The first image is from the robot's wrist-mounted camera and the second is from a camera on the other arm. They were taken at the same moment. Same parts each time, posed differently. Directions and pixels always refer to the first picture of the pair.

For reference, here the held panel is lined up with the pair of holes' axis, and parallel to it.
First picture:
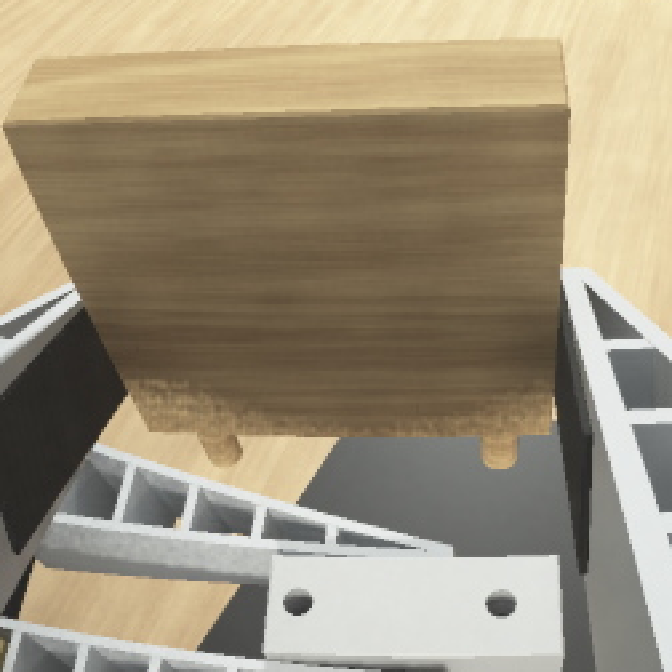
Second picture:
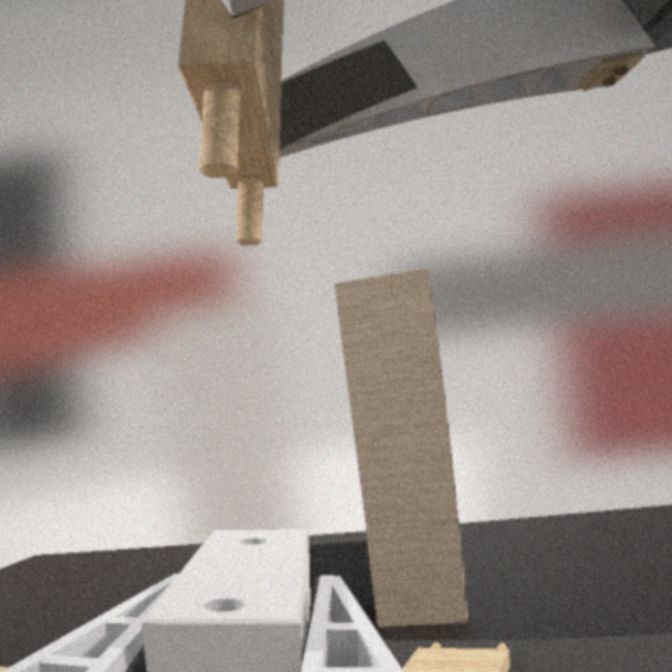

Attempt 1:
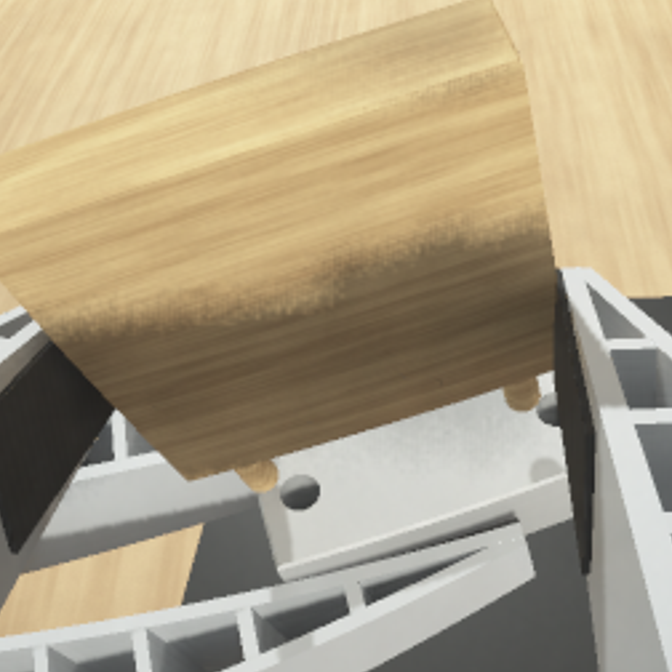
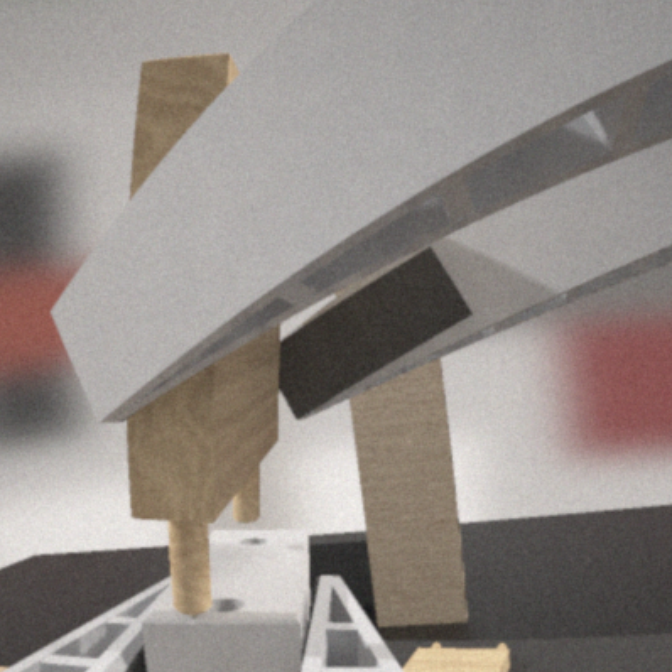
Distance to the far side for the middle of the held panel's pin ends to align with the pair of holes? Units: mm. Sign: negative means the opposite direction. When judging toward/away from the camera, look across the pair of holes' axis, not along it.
-1.8
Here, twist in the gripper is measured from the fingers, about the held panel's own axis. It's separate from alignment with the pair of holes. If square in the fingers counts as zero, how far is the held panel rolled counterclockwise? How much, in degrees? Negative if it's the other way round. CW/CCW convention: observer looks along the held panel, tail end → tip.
15
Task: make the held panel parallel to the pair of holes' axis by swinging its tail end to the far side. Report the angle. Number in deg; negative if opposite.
3

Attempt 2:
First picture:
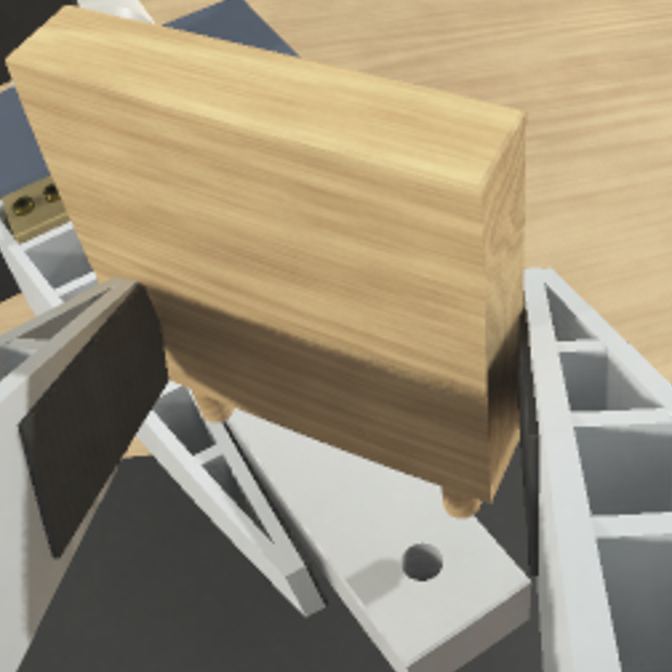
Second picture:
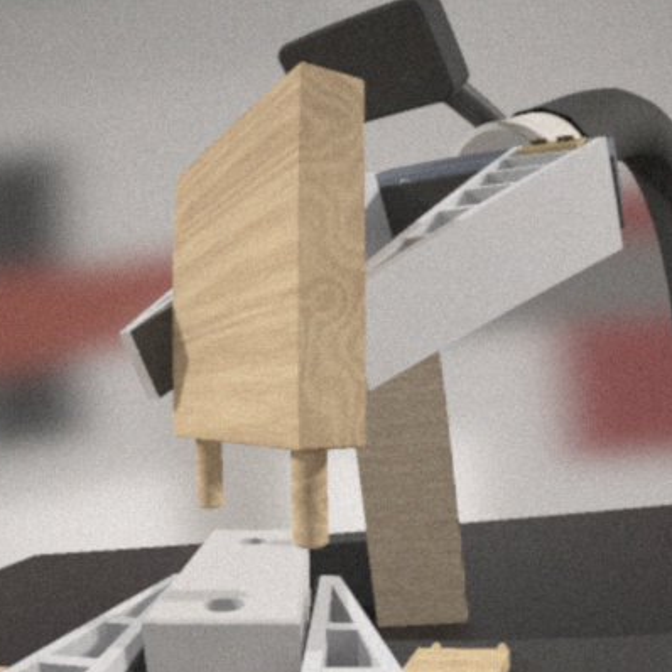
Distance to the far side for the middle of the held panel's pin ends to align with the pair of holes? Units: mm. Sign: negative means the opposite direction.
2.6
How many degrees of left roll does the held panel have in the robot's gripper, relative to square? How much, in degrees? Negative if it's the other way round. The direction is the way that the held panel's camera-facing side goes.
23
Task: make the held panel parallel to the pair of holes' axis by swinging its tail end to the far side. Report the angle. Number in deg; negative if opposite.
0

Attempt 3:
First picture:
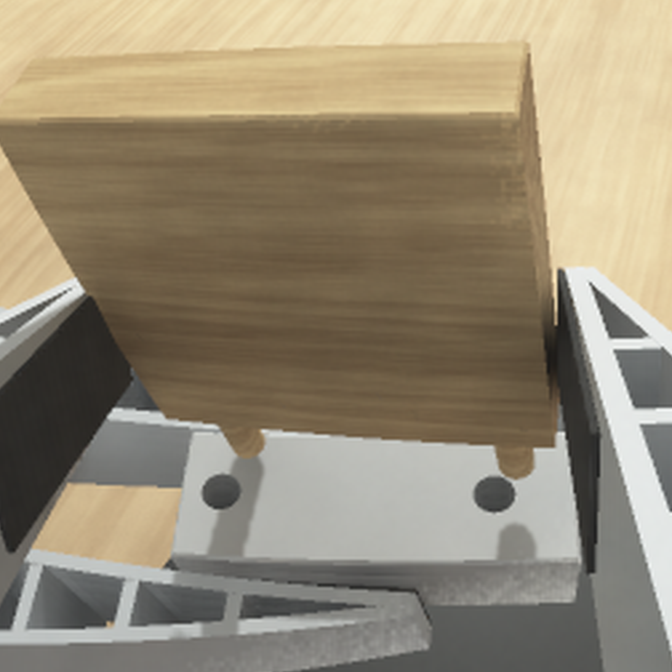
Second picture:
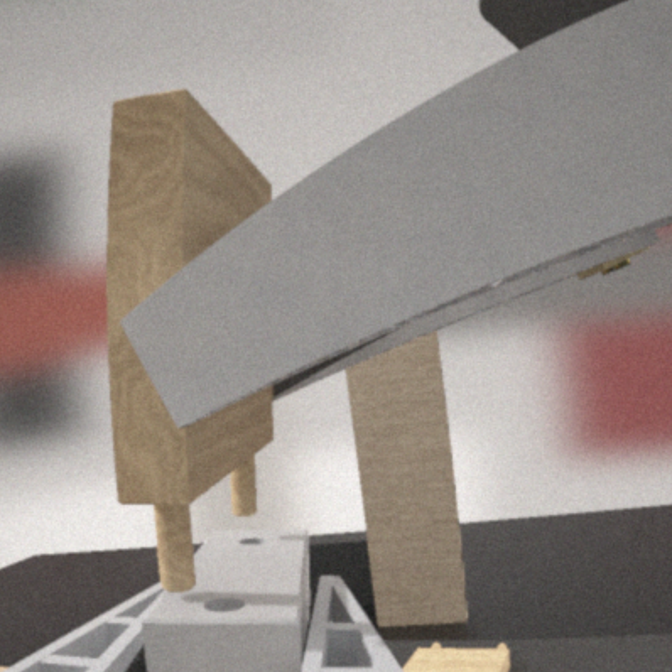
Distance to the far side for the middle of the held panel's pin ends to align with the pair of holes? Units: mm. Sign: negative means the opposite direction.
-3.9
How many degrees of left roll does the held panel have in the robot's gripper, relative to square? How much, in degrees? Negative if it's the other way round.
8
